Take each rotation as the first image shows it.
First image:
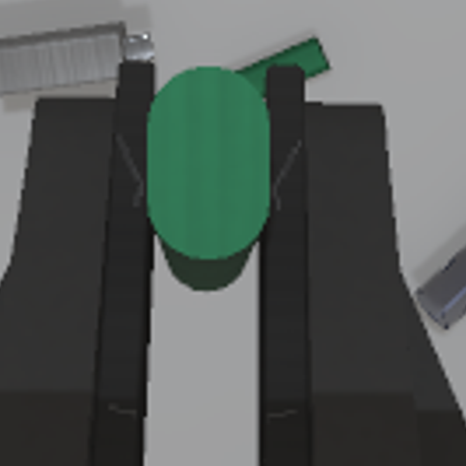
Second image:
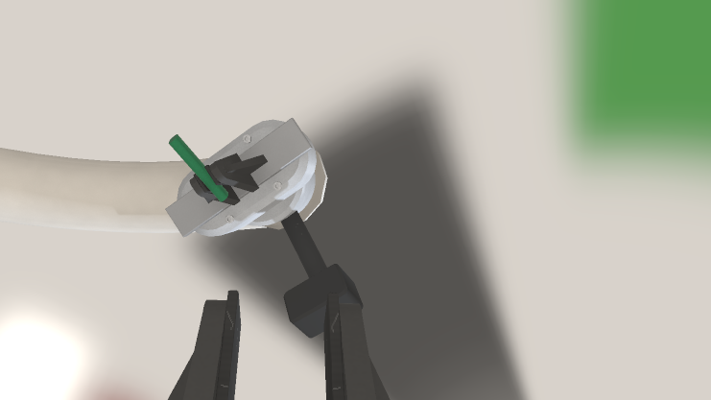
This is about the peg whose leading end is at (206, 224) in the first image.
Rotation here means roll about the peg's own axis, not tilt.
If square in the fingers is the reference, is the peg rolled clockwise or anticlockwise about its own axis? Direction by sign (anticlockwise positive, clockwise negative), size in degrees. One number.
1.6
